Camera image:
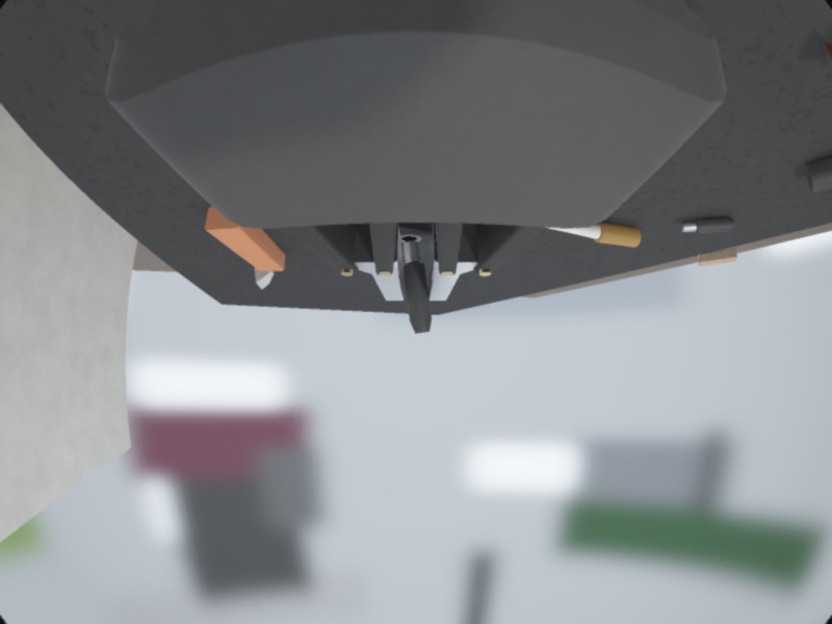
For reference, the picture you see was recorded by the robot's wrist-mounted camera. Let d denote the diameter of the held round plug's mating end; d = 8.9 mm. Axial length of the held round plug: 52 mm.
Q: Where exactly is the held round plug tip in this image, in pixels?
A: (410, 241)
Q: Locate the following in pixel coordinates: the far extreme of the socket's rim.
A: (409, 241)
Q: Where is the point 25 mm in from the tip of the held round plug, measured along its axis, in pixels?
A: (416, 284)
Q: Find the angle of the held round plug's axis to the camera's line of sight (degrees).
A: 74
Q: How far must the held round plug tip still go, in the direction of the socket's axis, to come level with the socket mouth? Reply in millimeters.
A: 2 mm
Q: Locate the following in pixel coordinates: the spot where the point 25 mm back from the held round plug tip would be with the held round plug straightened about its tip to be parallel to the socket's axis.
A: (410, 284)
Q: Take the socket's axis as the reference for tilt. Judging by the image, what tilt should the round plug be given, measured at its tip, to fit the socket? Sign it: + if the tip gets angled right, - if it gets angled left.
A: 8°
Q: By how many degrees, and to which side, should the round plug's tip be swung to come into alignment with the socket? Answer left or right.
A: 8 degrees, right
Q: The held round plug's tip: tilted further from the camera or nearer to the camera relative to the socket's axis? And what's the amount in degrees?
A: 4° nearer
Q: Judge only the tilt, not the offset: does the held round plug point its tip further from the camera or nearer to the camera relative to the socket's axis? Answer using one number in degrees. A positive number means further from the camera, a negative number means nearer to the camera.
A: -4
